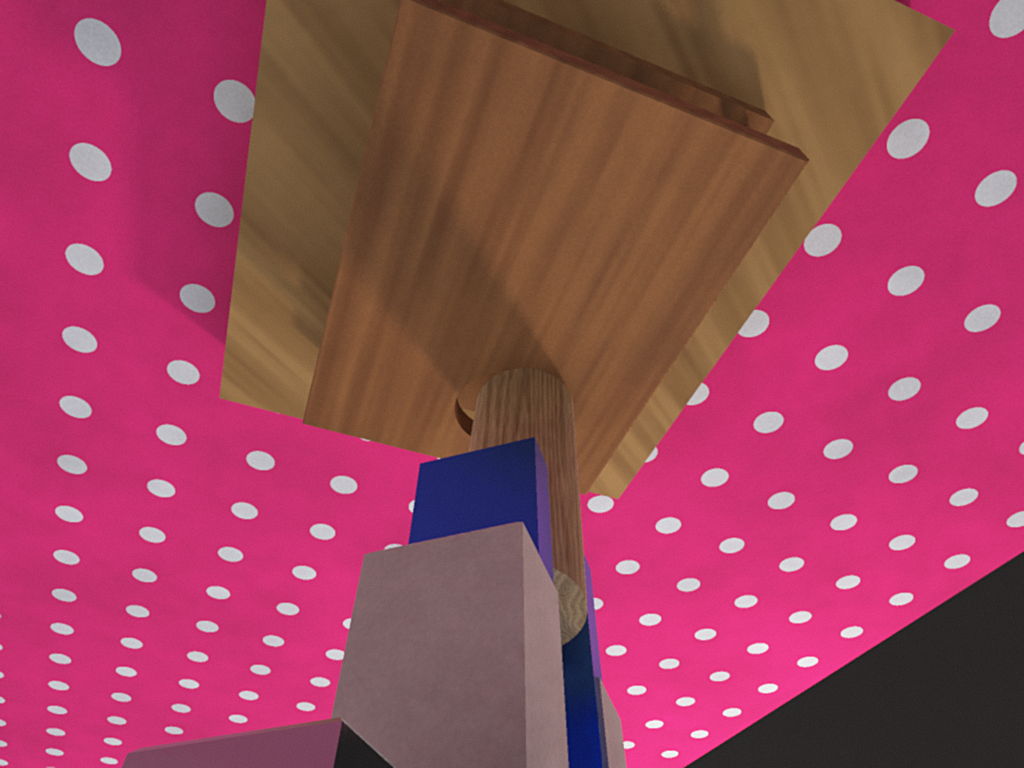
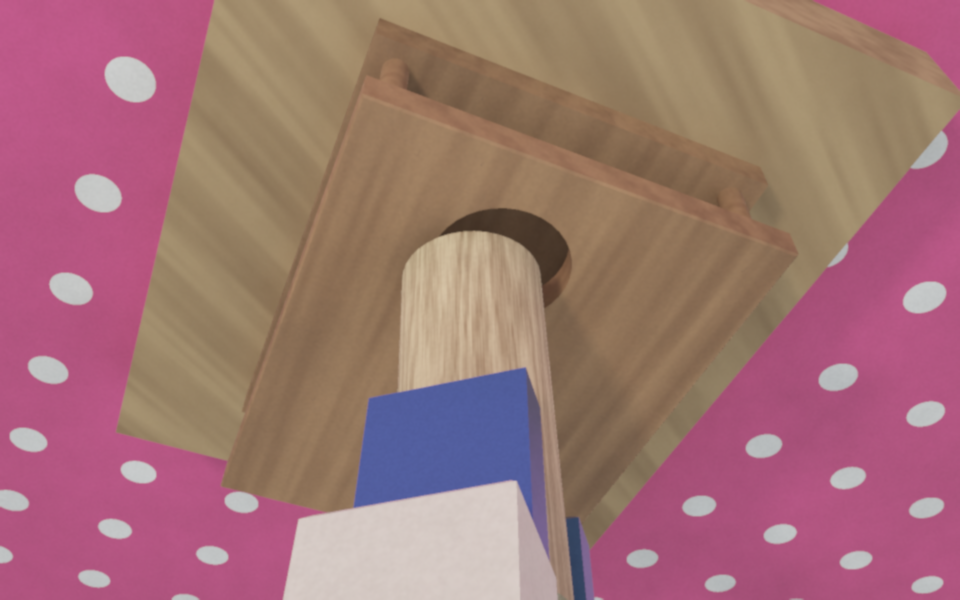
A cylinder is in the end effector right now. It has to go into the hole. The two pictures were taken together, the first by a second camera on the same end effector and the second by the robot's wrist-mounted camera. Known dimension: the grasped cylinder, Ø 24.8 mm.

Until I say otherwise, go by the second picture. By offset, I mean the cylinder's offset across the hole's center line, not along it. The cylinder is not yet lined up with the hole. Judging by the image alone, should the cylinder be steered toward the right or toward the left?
Toward the right

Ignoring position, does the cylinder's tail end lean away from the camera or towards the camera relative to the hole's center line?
away

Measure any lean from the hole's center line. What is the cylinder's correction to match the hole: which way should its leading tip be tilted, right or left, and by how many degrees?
Right, 2 degrees

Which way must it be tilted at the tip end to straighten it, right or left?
right

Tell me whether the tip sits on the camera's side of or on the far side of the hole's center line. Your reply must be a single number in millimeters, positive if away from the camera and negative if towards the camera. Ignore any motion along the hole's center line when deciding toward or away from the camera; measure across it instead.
2

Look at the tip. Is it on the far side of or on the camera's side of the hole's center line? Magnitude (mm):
far side, 2 mm
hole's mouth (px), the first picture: x=504, y=410
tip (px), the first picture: x=524, y=410
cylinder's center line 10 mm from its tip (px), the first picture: x=523, y=433
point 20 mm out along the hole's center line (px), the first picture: x=503, y=468
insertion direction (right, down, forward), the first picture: [0.00, -0.64, 0.77]
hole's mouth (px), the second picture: x=500, y=267
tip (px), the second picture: x=471, y=281
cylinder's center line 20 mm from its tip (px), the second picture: x=474, y=369
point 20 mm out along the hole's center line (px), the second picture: x=501, y=342
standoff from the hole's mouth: 2 mm
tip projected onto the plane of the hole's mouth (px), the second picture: x=471, y=274
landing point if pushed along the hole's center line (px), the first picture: x=524, y=405
